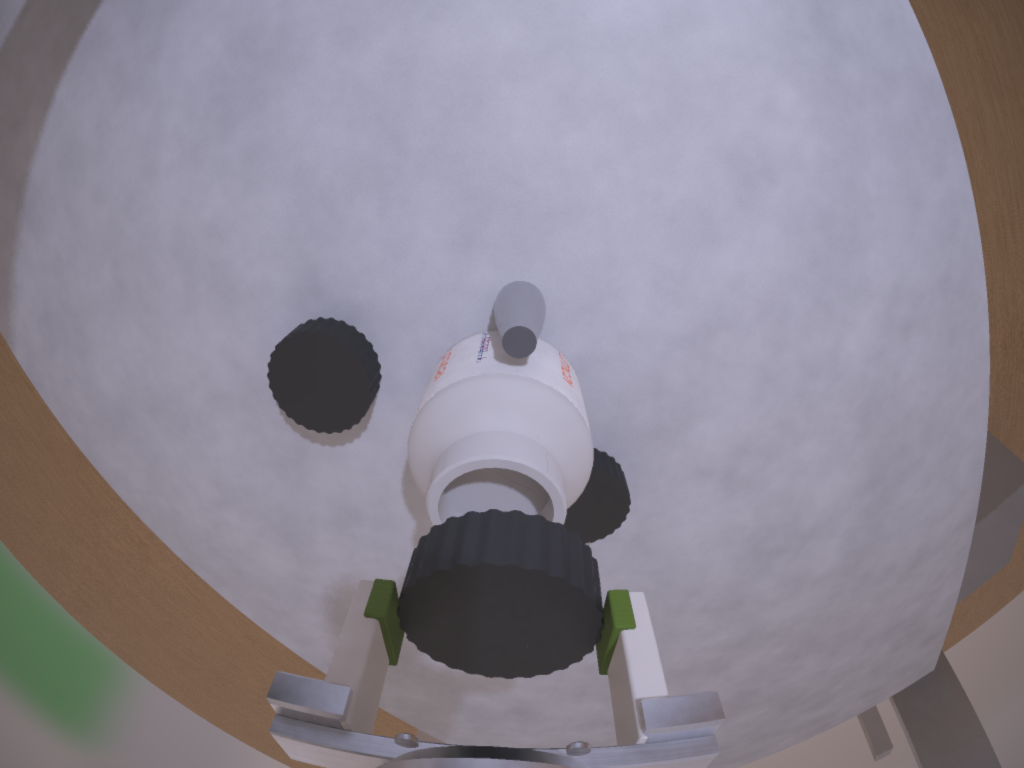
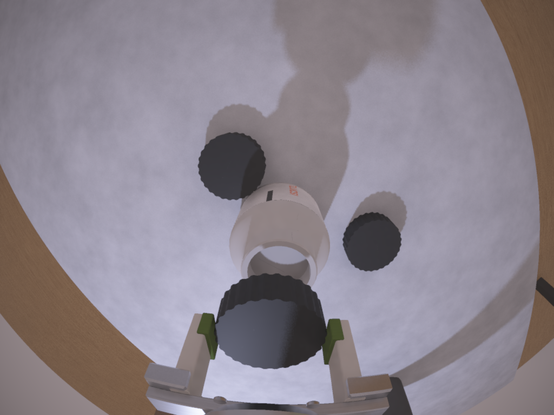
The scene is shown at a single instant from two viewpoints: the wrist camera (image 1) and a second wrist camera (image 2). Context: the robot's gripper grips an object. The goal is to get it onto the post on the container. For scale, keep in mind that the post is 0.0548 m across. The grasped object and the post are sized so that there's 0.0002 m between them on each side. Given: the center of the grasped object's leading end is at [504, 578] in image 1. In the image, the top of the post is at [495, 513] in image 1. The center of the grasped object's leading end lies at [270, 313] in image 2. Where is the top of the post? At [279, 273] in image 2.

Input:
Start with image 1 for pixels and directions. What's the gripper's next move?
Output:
Swing the object's tail end 2° right, pivoting on its leading end. Move the object 4.3 mm left and 4.5 mm away from the camera. Then push it straight on.
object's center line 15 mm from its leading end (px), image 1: [500, 615]
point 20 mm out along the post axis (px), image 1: [492, 551]
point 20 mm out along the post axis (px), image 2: [278, 291]
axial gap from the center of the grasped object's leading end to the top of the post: 36.2 mm
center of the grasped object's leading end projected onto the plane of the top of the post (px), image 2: [272, 278]
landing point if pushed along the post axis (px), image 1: [507, 505]
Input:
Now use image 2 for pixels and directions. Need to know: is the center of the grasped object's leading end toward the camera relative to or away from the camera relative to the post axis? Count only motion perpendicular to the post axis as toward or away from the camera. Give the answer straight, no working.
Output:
away
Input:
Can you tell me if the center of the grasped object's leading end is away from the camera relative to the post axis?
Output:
yes
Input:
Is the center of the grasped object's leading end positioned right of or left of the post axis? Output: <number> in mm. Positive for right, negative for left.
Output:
-4.4
